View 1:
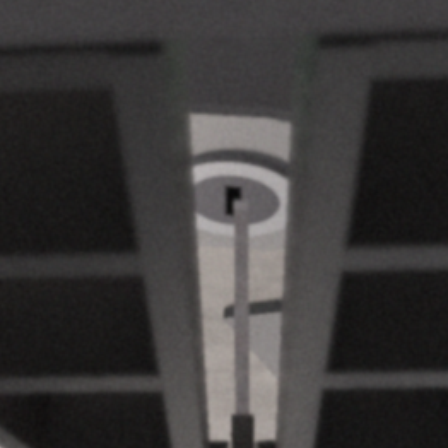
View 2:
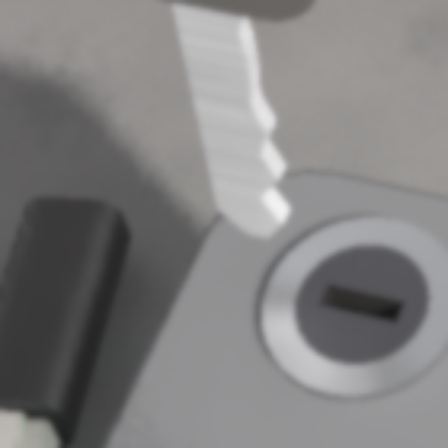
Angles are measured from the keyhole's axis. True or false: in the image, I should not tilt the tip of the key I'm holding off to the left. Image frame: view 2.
True

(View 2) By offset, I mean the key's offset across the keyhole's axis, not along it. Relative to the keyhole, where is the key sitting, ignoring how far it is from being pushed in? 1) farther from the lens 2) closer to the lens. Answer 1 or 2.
1

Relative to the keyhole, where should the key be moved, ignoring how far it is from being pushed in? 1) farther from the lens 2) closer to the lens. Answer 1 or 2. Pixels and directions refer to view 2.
2

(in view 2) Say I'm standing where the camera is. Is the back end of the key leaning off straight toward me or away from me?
Away

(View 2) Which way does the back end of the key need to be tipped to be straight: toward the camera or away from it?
The back end needs to be tipped toward the camera.

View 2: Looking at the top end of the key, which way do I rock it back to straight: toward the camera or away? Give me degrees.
Toward the camera, 5°

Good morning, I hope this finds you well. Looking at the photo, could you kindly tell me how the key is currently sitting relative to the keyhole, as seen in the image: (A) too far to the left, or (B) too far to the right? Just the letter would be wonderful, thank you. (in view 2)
A
